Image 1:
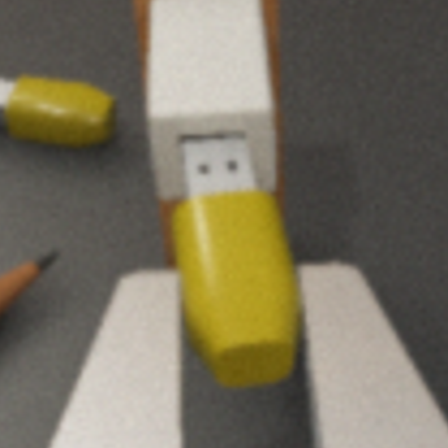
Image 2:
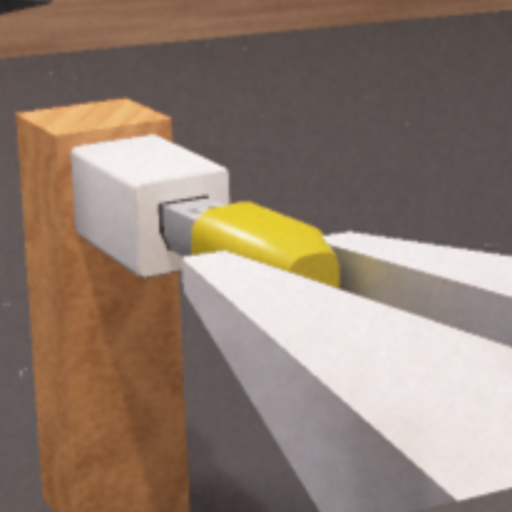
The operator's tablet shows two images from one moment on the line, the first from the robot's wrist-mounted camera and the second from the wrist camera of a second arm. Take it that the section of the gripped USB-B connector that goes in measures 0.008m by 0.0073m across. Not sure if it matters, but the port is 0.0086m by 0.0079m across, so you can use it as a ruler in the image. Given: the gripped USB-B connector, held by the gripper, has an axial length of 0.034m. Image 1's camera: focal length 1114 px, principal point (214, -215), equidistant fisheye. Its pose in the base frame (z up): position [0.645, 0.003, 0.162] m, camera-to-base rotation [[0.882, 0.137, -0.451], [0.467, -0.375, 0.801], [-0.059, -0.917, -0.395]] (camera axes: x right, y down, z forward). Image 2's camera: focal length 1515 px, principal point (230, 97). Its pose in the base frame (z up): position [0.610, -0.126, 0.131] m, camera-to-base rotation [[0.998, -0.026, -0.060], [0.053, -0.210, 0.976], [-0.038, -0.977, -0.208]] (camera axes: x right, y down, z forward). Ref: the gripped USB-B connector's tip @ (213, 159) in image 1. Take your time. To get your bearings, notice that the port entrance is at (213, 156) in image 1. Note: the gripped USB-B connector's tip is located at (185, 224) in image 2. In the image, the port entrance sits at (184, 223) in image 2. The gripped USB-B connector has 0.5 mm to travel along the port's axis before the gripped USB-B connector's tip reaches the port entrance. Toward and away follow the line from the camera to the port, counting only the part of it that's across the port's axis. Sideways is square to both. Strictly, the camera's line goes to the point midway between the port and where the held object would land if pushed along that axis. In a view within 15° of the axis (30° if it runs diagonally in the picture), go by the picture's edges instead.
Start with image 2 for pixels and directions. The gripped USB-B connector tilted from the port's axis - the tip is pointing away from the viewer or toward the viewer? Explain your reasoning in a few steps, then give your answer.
If it were straight, the gripped USB-B connector would be seen about 29° from end-on
It's seen about 34° from end-on
Its back end leans 34 - 29 = 5° away from the viewer, so its tip points toward the viewer
Answer: toward

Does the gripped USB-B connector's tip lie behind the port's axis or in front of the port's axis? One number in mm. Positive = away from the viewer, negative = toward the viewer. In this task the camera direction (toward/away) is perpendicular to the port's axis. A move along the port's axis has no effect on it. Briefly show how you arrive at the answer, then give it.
Image 2: tip at (185, 224), port at (184, 223)
Image 1: tip at (213, 159), port at (213, 156)
Let g be the gap along the axis, d the offset away from image 2's camera, and s the offset downward in image 2
s ≈ 0.1 mm
In image 2 it looks 0.2 mm out along the axis: 0.49 g + 0.87 d = 0.2
In image 1 it looks -0.1 mm across the axis (right is positive): 0.82 d - 0.57 s = -0.1
Solving: g = 0.5 mm, d = -0.1 mm
Answer: -0.1
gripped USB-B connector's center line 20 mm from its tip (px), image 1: (235, 271)
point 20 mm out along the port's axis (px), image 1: (219, 269)
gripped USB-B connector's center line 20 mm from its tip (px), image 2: (256, 255)
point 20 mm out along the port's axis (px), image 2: (243, 257)
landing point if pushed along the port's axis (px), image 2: (183, 223)
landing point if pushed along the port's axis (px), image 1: (213, 156)
